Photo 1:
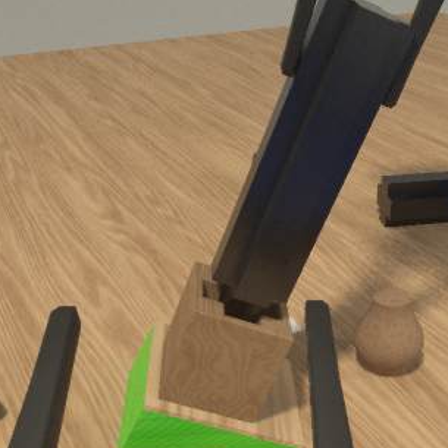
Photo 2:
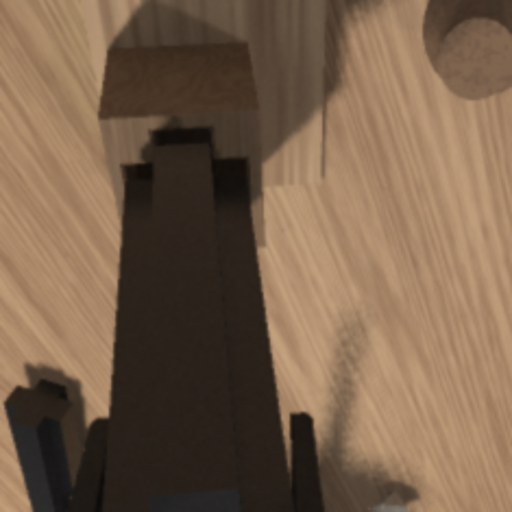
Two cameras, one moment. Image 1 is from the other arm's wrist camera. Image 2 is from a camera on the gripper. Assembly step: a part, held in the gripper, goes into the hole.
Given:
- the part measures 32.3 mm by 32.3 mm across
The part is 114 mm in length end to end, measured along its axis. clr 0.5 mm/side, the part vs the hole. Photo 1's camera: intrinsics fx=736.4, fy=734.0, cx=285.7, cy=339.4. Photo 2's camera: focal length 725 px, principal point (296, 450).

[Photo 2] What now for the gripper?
It's lined up and straight, so guide it straight in.
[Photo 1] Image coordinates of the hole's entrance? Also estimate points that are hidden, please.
(242, 298)
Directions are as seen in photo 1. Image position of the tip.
(248, 283)
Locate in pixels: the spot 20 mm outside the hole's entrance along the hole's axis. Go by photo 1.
(260, 258)
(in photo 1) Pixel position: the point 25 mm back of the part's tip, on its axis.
(271, 231)
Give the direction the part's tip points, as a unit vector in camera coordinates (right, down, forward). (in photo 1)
[-0.39, 0.79, 0.48]
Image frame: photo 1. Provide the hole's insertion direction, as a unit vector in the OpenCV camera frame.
[-0.38, 0.79, 0.48]
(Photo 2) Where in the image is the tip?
(188, 201)
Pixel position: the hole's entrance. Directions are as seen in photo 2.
(188, 188)
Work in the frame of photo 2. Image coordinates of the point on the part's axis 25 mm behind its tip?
(191, 253)
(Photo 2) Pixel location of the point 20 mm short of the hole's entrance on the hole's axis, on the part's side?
(189, 227)
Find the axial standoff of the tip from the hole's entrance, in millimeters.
7
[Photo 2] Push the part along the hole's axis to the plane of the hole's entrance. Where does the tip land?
(188, 187)
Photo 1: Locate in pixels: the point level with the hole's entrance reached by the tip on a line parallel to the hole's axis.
(242, 298)
